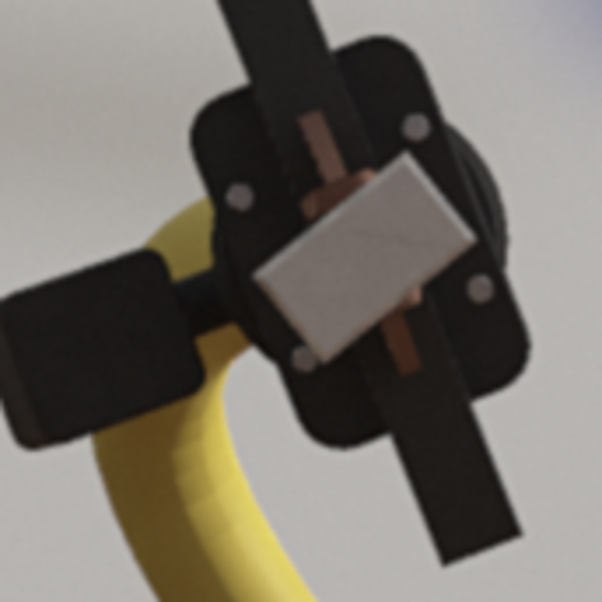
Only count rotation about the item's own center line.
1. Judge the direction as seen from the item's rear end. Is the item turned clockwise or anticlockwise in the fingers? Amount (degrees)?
17° clockwise
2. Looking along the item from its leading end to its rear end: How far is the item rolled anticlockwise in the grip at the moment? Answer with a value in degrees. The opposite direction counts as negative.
17
